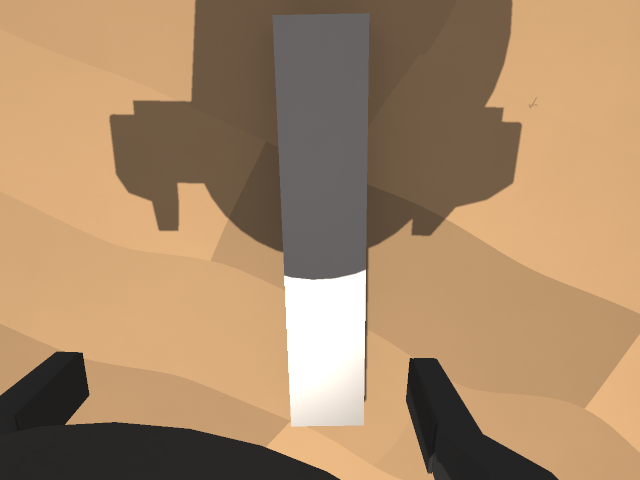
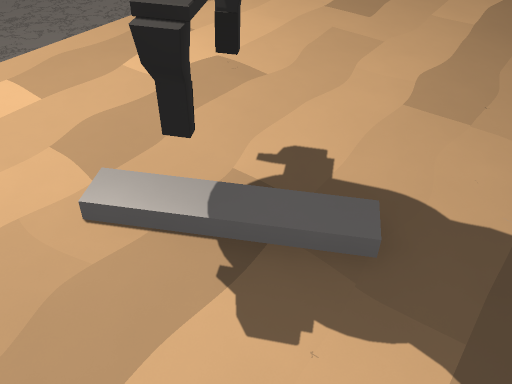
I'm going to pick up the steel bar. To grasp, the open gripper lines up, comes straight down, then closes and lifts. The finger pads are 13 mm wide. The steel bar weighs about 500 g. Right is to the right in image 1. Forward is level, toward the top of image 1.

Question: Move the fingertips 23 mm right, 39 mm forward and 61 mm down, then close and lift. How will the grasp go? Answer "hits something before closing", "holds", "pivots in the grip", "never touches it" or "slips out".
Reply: holds
